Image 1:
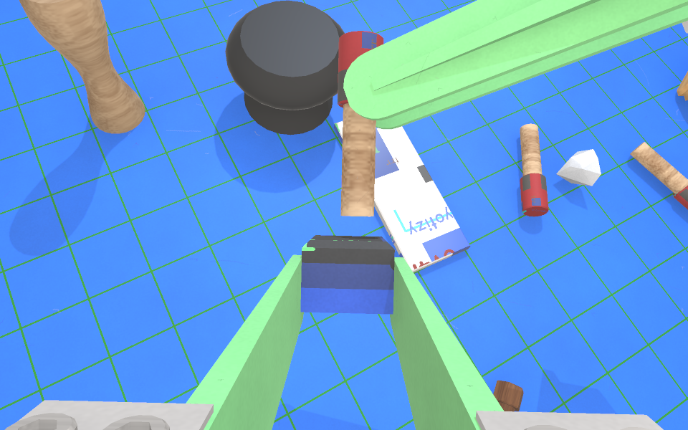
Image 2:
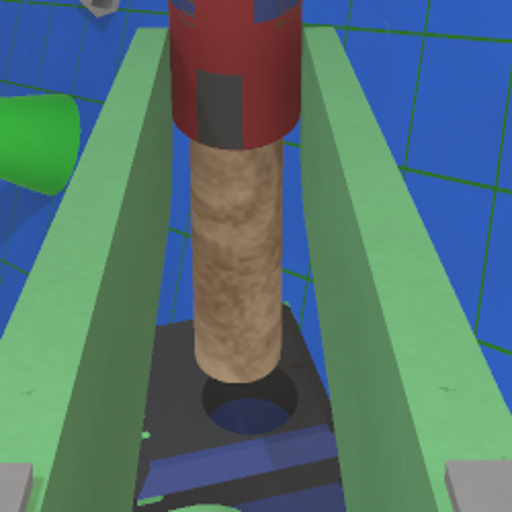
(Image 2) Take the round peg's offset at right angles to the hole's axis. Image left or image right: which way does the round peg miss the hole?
Image left
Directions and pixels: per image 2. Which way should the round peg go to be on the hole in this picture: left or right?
right
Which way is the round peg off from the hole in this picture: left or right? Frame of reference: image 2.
left
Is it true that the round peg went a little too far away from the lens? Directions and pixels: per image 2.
Yes
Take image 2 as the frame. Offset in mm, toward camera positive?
-1 mm
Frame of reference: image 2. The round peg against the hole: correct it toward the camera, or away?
toward the camera
